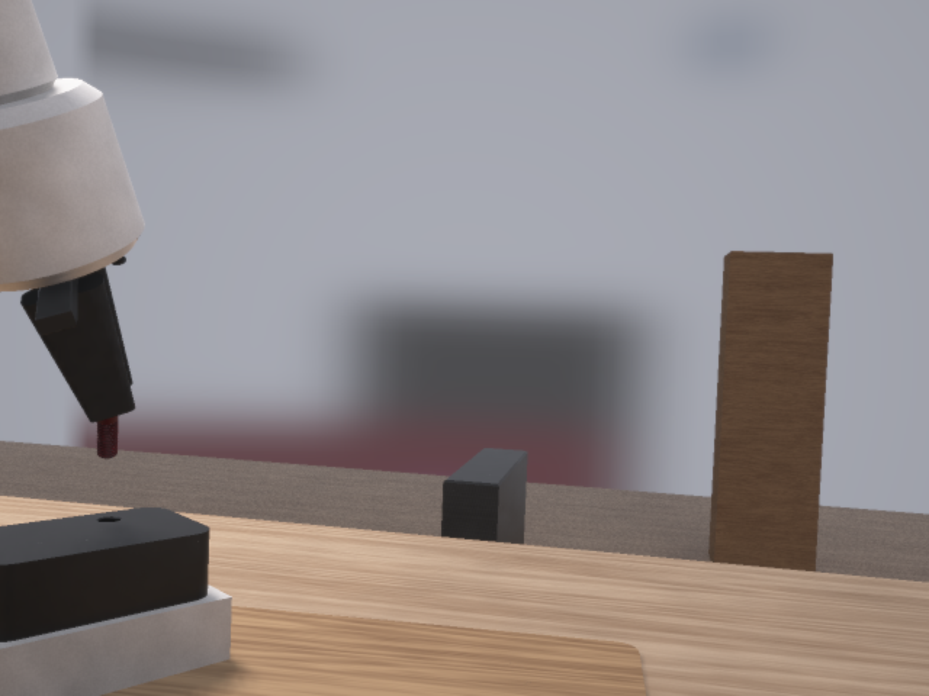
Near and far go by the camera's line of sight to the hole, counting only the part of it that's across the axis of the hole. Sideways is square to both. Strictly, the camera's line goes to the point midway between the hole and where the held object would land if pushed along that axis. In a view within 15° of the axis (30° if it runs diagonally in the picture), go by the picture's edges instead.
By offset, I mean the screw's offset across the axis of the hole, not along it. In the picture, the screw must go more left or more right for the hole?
More right
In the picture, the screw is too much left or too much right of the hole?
Too much left
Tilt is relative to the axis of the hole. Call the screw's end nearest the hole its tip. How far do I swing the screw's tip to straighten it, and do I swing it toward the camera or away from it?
28°, toward the camera
